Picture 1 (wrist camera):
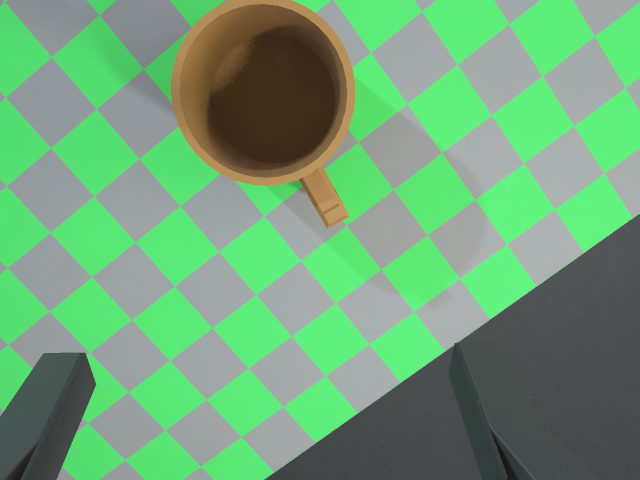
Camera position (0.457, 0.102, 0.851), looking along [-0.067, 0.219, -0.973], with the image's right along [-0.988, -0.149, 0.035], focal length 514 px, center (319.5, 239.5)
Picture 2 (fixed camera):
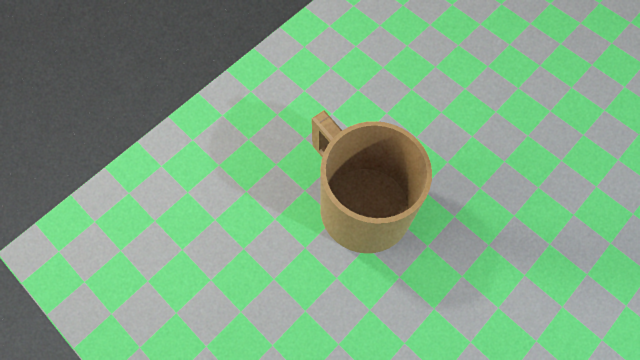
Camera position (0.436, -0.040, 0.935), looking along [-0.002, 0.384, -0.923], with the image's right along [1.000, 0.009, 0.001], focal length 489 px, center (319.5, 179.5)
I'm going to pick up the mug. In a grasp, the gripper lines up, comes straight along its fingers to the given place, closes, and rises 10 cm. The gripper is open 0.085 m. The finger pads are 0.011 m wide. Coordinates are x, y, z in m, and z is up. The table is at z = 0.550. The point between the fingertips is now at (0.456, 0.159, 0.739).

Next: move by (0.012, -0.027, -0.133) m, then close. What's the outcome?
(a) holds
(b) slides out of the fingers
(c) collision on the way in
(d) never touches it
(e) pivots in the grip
a
